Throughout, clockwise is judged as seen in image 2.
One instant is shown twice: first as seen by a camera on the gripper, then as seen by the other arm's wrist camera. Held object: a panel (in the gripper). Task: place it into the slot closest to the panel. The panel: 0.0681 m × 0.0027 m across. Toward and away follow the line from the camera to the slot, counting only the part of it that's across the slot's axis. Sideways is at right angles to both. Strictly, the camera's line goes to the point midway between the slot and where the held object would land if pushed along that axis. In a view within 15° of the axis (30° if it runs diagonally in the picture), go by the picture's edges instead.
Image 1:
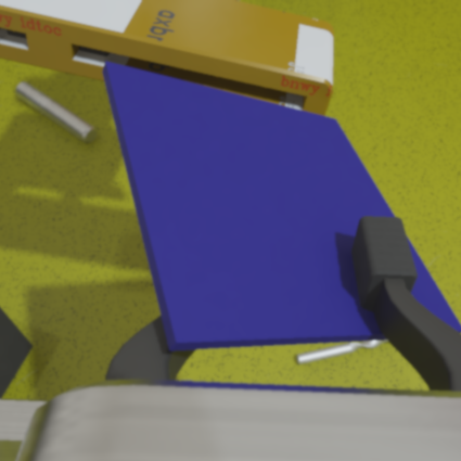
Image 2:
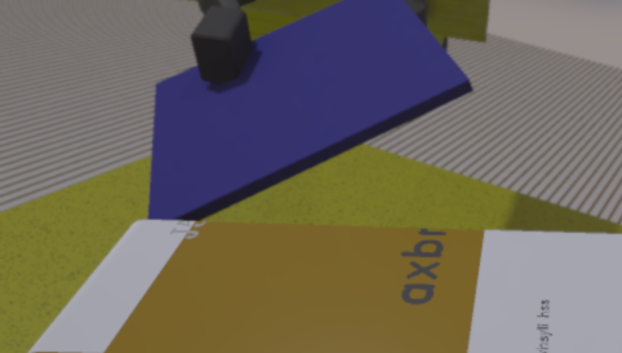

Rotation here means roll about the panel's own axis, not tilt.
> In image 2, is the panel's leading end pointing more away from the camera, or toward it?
toward

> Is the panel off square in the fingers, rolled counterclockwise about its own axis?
yes
